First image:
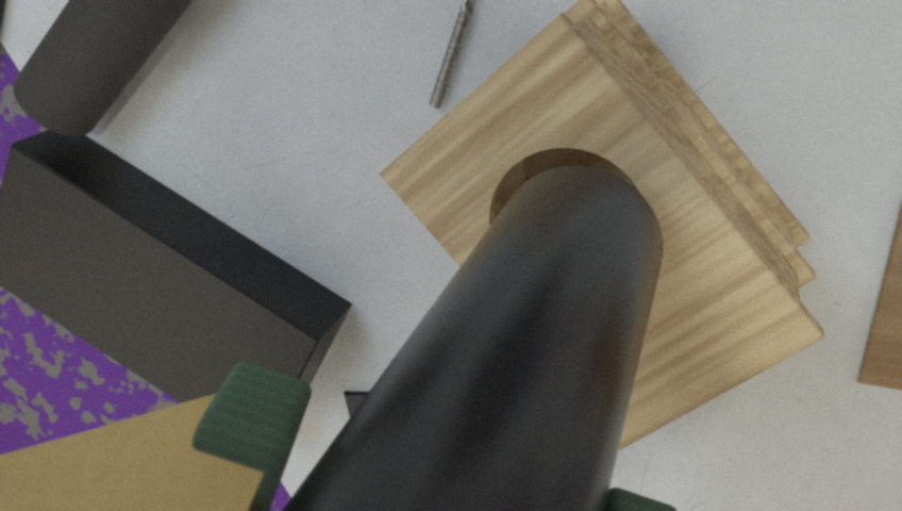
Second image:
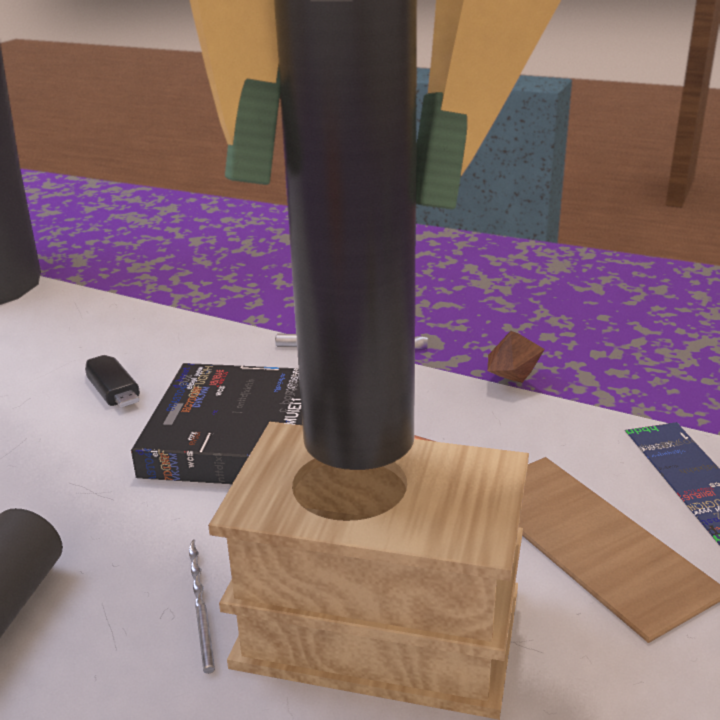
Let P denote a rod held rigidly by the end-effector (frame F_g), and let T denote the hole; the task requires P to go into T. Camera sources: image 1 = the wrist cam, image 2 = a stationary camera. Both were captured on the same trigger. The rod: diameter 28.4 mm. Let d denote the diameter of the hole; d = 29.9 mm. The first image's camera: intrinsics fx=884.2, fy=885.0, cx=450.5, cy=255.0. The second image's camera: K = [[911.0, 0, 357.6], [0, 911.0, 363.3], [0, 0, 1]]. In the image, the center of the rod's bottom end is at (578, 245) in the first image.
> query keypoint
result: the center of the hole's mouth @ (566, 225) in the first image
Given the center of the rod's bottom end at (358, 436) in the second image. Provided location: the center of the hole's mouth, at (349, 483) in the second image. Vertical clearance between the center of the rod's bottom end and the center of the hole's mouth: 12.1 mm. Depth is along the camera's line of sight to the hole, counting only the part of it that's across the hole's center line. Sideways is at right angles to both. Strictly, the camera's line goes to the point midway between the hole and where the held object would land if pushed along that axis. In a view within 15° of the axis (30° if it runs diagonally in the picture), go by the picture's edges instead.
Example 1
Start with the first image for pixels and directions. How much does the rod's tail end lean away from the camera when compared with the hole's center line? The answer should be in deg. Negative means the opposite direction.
0
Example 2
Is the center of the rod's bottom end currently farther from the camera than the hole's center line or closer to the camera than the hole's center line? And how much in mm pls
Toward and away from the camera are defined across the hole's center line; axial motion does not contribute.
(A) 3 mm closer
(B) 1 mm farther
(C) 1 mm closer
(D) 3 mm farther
A
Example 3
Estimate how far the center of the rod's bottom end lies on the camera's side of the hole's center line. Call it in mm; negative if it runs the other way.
3
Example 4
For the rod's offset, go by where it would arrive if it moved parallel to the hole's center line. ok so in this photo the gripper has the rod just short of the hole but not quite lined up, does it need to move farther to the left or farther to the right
farther to the left
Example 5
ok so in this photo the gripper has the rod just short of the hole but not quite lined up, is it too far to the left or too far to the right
too far to the right
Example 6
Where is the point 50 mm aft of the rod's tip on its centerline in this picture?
(507, 399)
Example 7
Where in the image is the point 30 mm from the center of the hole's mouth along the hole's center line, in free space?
(531, 294)
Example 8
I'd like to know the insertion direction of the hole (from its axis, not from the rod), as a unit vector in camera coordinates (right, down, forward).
[0.30, -0.38, 0.87]
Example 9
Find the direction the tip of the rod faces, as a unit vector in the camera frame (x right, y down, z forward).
[0.30, -0.38, 0.87]
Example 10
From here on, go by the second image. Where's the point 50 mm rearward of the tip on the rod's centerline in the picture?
(353, 255)
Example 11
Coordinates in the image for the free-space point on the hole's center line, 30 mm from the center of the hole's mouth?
(345, 384)
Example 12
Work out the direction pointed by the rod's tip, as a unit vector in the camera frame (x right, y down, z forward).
[0.03, 0.87, 0.50]
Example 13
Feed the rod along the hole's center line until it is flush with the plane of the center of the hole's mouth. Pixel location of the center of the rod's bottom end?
(360, 474)
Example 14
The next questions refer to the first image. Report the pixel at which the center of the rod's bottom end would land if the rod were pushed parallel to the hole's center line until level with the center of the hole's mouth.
(590, 220)
